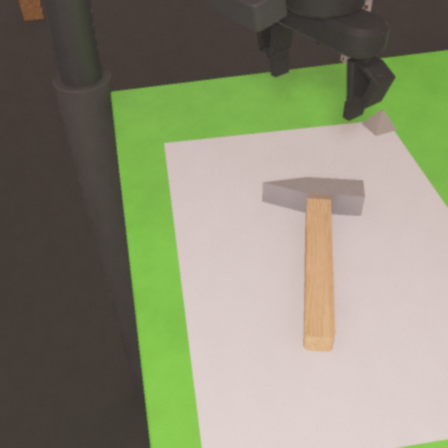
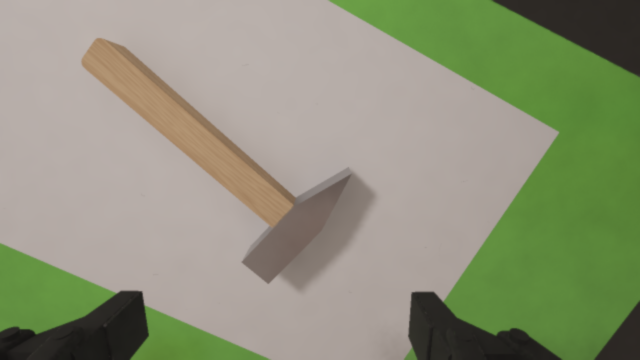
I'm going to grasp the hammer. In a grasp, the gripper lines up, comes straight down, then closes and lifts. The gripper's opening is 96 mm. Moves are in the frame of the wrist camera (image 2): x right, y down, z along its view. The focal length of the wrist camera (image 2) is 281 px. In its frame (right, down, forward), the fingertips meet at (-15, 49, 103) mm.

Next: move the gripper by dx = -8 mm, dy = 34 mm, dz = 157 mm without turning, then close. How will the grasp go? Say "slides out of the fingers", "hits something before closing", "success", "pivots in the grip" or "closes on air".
slides out of the fingers

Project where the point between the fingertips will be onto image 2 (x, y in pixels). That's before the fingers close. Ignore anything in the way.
(294, 269)

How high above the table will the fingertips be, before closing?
6 mm
